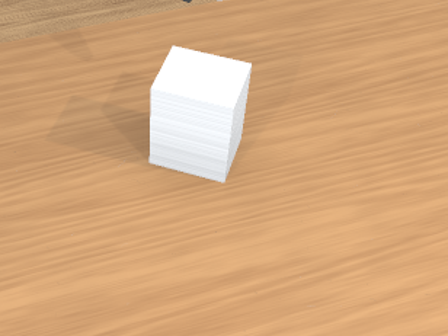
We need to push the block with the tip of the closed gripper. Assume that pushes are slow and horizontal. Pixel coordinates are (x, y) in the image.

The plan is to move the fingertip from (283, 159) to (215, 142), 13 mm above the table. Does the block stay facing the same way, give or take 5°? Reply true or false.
true
